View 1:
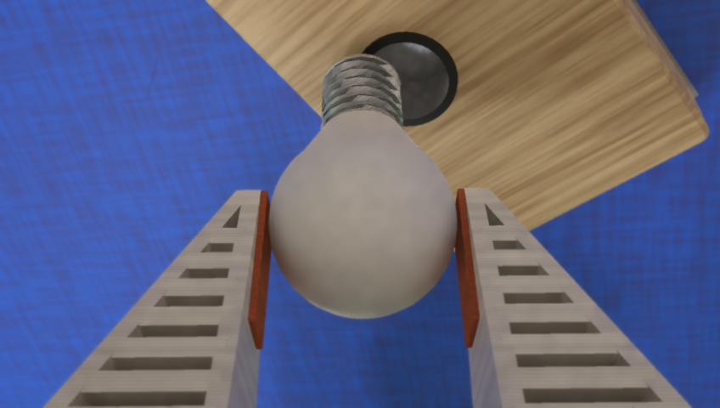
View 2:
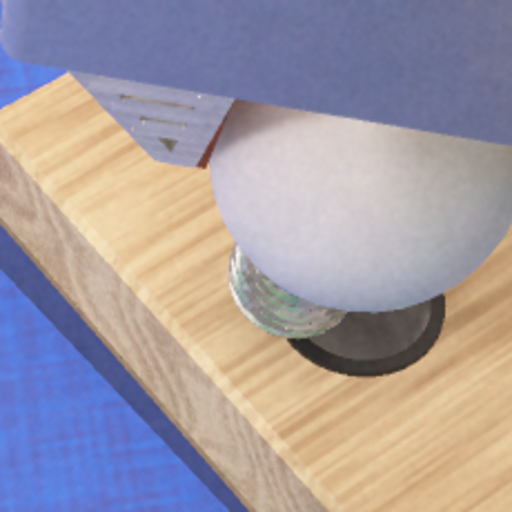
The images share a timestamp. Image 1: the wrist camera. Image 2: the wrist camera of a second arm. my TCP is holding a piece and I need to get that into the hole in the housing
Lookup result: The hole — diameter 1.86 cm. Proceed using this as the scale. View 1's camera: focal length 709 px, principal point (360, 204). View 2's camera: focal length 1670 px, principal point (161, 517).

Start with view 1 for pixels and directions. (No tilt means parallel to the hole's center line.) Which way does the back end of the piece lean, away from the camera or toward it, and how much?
Away from the camera, 12.2 degrees.
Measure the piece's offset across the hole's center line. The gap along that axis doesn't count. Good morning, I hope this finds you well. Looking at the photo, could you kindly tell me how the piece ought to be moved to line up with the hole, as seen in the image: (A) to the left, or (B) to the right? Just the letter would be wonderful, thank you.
B
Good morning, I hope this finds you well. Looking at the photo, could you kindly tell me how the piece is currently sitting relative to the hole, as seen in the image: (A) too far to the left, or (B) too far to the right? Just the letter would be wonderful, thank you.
A
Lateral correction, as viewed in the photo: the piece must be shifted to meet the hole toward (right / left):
Right
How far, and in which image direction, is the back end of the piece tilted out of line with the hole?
9.3° to the right
